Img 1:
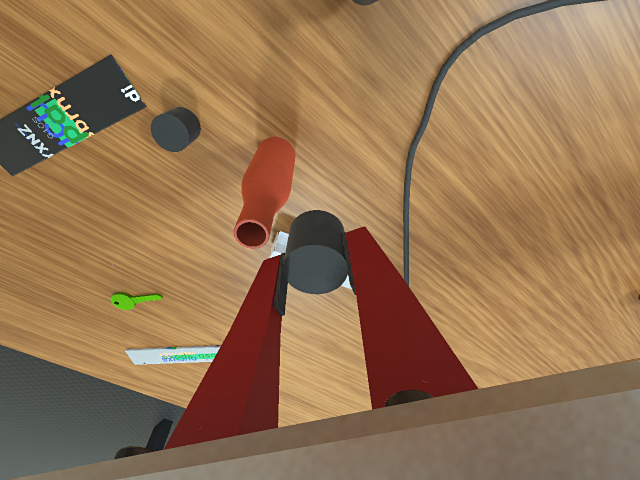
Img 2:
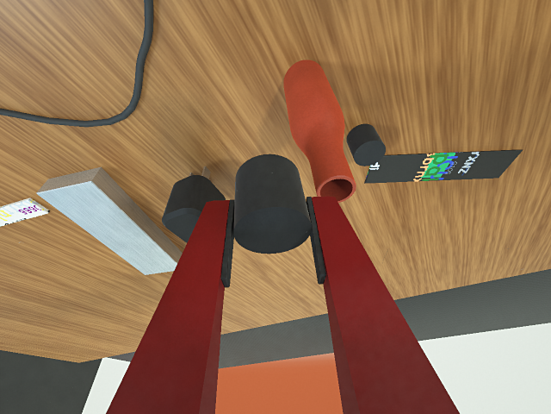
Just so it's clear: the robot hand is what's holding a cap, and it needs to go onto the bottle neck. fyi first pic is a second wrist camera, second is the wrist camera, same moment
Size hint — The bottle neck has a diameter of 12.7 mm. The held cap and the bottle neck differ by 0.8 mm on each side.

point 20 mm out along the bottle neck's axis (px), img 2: (351, 243)
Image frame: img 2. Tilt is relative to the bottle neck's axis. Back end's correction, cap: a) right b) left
b
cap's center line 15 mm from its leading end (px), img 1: (315, 261)
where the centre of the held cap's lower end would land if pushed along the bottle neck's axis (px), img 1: (316, 231)
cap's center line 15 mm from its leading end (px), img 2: (271, 219)
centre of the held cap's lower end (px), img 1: (316, 233)
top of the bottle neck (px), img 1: (251, 234)
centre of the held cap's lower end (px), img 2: (267, 180)
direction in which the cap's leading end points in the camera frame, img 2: [-0.07, -0.74, 0.67]
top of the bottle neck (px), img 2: (336, 190)
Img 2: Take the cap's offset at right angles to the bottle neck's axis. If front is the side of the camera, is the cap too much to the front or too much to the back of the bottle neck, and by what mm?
Too much to the front, 11 mm.
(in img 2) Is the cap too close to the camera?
Yes.
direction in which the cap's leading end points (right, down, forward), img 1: [0.04, -0.57, 0.82]
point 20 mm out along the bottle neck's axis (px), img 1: (239, 272)
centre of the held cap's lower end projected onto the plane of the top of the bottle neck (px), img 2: (267, 176)
